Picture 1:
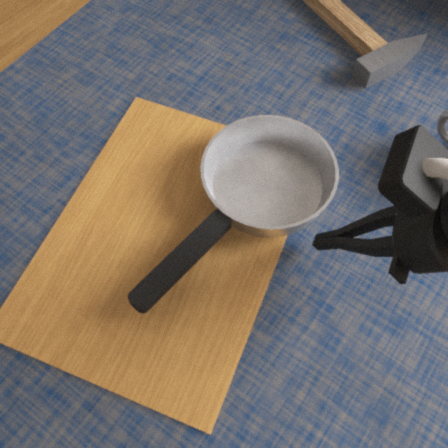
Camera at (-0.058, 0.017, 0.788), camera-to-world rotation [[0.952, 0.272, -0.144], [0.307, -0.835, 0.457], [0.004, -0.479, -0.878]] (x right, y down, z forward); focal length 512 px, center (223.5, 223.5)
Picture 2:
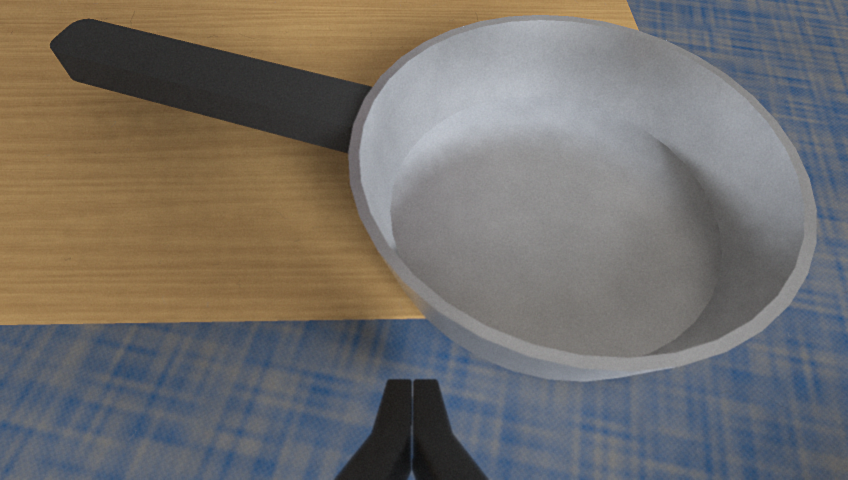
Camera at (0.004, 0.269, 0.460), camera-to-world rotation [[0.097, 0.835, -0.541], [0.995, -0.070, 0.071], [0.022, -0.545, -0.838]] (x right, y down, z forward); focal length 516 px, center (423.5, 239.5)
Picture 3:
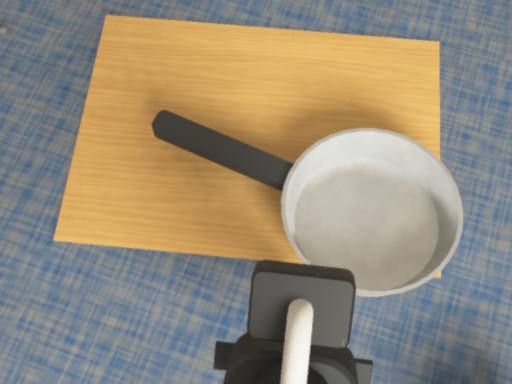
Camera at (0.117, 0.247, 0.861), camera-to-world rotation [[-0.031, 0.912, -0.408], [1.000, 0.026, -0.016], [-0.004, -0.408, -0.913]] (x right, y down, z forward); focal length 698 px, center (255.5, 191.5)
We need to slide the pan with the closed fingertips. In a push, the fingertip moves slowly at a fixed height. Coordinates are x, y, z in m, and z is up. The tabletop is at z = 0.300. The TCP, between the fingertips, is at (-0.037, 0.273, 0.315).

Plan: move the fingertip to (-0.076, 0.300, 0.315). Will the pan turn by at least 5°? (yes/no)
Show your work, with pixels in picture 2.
The push goes from (412, 397) to (484, 271).
In picture 2, it goes mostly up.
The center of mass is at (529, 188). Projected to the push's height, it's at (531, 182).
The push's line passes through the center of mass.
Pushing up, through the center of mass, slides it with almost no turn.
Answer: no

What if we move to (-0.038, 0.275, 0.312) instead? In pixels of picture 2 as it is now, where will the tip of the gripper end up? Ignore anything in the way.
(418, 397)
